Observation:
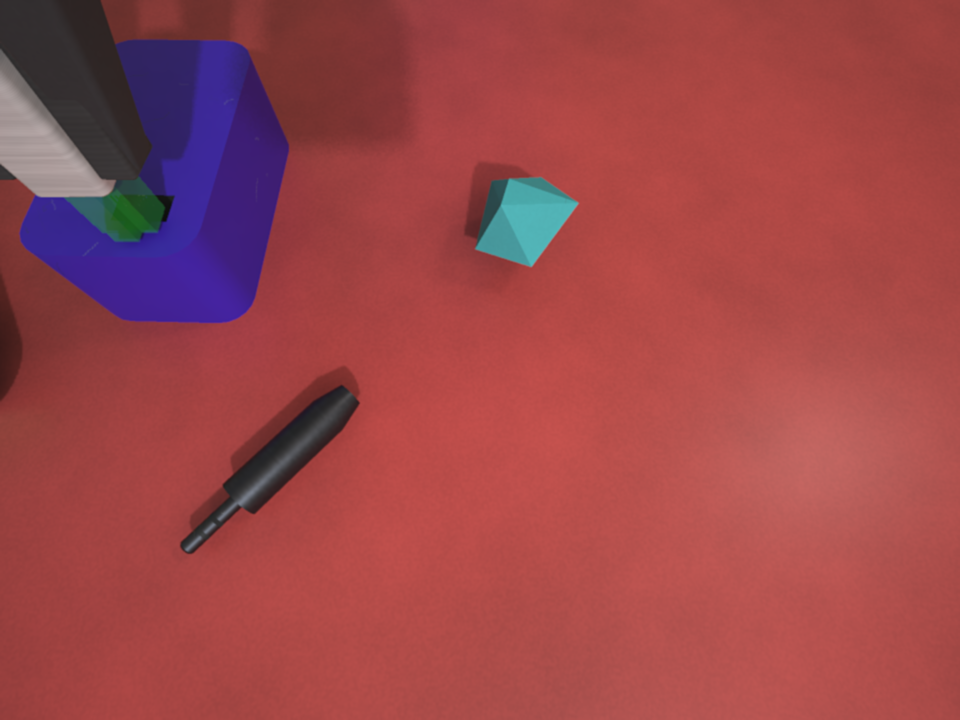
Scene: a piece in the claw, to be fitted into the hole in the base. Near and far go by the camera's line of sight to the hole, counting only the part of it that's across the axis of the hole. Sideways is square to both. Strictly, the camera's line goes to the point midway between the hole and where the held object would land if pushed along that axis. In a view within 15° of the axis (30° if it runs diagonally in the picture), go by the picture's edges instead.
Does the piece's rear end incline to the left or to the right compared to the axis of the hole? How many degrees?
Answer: left, 1°

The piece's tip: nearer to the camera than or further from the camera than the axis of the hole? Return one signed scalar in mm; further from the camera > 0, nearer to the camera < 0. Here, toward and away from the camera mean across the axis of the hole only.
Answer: -3.2

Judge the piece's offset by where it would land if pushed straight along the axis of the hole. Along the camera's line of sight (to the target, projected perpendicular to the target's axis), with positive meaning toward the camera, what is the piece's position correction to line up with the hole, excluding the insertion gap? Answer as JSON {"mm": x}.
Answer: {"mm": -3.2}

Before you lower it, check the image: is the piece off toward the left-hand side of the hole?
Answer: Yes

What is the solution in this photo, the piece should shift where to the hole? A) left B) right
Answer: B

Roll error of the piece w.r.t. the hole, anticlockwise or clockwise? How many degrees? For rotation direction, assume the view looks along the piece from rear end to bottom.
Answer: anticlockwise, 2°

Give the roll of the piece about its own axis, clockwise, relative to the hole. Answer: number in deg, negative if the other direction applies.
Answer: -2
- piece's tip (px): (134, 220)
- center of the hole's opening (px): (143, 207)
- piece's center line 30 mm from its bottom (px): (18, 100)
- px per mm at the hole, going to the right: 4.8
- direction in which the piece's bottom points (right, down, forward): [0.01, 0.39, 0.92]
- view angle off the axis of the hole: 49°
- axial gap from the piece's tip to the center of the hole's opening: 1.2 mm
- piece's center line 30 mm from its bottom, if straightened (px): (20, 99)
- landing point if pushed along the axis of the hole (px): (138, 224)
